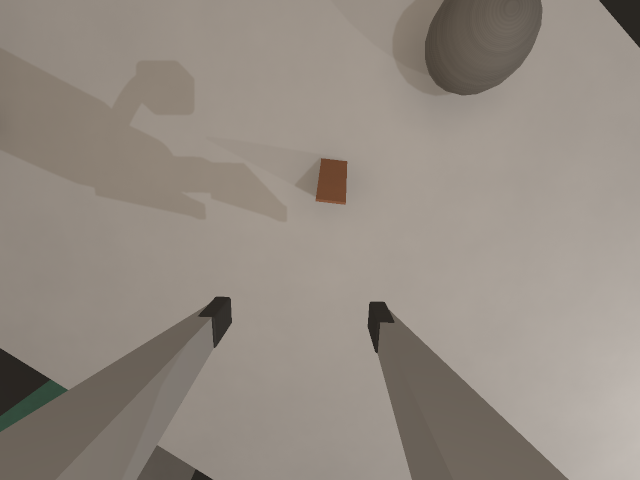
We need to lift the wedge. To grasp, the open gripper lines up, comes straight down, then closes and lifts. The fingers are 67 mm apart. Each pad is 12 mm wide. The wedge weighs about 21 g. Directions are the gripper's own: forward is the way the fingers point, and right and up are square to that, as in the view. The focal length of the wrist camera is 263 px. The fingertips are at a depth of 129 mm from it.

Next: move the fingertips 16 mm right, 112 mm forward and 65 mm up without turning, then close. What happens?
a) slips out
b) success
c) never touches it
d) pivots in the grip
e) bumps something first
b

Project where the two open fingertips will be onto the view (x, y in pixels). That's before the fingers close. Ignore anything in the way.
(291, 177) and (370, 179)

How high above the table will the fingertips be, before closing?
28 mm

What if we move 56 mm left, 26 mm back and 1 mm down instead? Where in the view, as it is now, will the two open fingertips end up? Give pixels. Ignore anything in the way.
(70, 340) and (237, 345)

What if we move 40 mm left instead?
(151, 307) and (287, 312)

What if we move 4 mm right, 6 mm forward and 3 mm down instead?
(243, 309) and (373, 313)

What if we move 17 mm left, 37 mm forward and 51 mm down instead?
(229, 353) and (328, 356)
